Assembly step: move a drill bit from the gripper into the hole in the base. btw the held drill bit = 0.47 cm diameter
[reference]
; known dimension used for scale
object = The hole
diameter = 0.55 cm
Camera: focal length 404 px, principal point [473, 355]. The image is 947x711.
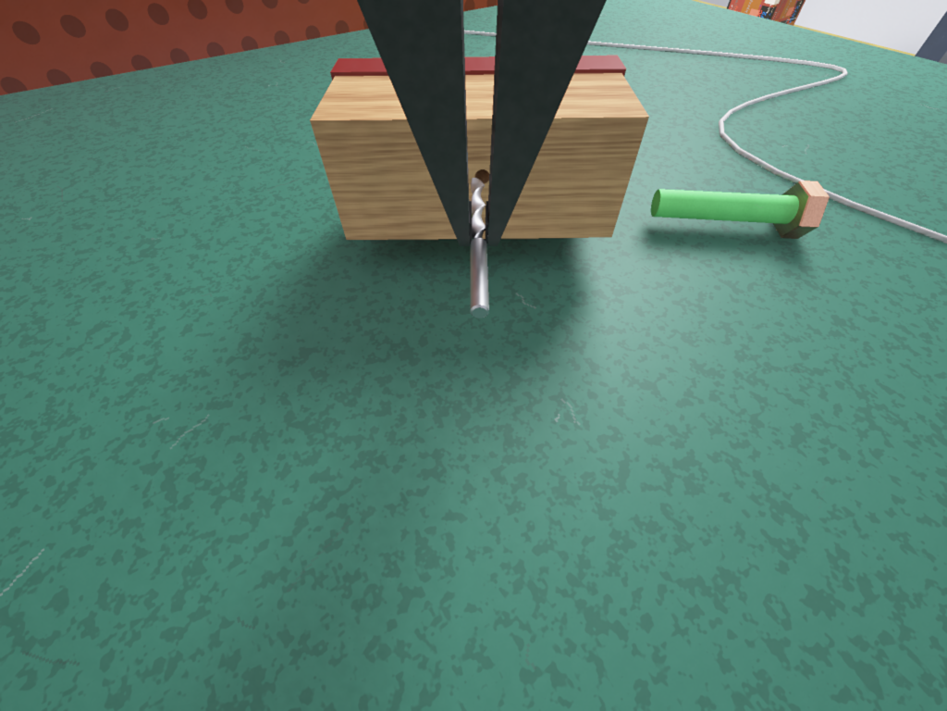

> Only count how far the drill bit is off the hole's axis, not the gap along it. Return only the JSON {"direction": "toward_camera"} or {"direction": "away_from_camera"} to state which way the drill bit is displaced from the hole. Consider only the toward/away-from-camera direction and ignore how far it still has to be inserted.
{"direction": "toward_camera"}
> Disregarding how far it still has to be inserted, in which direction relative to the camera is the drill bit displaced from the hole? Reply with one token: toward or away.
toward
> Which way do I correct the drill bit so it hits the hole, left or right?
right
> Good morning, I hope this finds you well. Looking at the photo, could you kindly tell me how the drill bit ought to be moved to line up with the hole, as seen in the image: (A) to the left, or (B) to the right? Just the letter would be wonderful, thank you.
B
